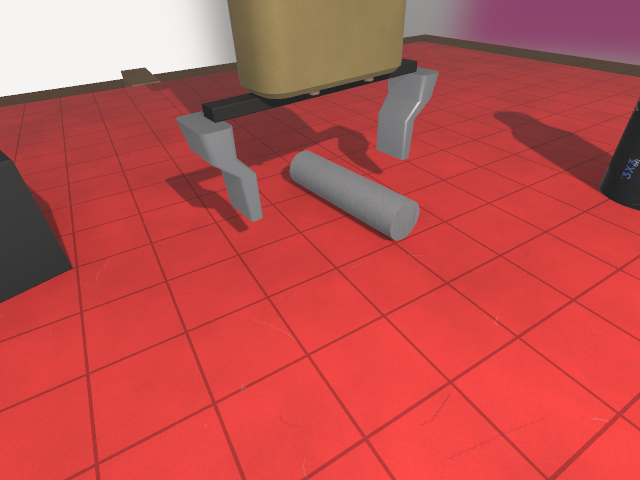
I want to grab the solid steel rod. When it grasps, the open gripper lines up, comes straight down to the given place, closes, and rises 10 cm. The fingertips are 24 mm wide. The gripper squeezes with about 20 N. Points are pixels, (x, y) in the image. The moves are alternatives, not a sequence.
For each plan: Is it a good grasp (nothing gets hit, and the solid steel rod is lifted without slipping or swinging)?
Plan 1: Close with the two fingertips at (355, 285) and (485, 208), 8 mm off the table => No.
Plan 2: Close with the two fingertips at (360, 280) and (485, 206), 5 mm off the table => No.
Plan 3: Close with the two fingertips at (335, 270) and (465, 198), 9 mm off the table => Yes.
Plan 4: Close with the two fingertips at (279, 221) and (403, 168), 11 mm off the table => Yes.
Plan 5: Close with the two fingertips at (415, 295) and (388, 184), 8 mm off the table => No.
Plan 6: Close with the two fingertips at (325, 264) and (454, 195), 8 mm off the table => Yes.
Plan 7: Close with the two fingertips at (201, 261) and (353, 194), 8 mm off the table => No.
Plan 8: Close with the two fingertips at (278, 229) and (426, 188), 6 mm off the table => Yes.
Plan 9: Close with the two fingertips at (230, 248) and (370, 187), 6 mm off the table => Yes.
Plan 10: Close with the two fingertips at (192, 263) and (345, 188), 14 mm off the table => No.
